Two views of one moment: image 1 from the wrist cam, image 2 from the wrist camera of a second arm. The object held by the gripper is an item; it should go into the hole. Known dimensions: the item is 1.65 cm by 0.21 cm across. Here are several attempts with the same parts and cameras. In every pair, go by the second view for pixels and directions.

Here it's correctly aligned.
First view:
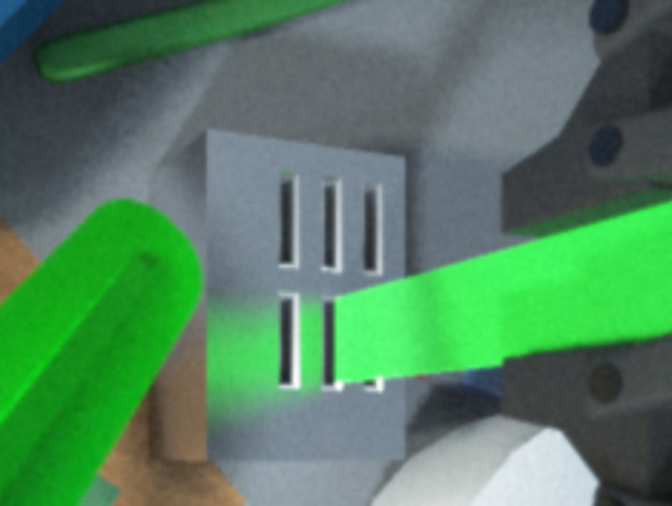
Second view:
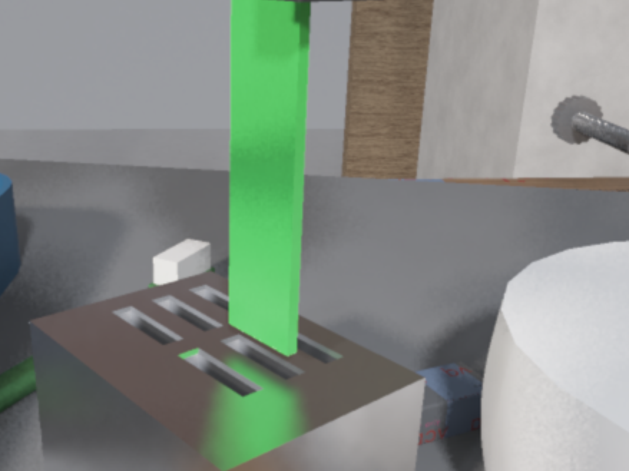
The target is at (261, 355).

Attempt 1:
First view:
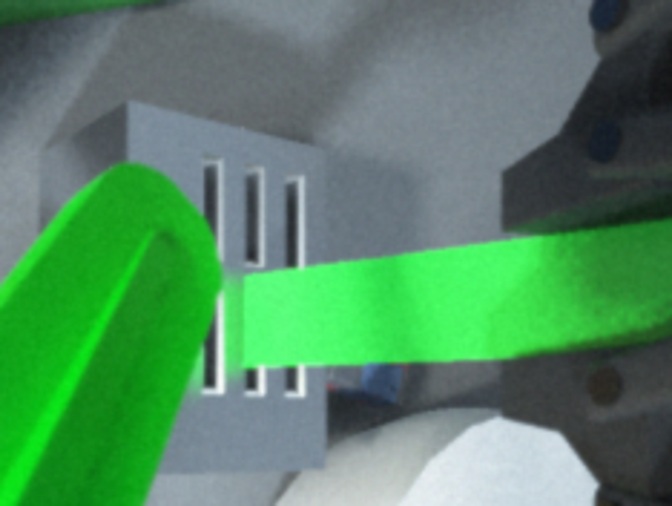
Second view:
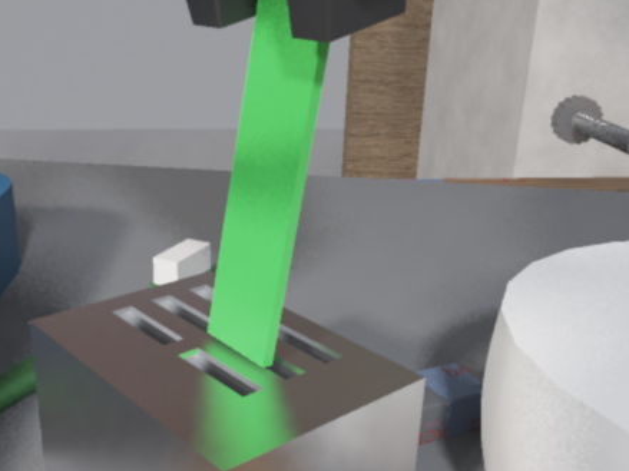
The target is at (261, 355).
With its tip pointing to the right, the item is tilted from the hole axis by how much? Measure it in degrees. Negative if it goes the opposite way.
-8

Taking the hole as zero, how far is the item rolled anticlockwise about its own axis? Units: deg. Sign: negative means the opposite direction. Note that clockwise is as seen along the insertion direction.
0

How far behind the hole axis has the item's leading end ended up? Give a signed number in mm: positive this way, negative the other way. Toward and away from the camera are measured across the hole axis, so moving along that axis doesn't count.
+2

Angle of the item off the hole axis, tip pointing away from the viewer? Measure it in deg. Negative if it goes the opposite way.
-4

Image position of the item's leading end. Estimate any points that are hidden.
(238, 348)

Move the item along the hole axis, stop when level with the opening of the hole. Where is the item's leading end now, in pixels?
(238, 351)

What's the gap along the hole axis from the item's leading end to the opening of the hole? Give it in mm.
1 mm
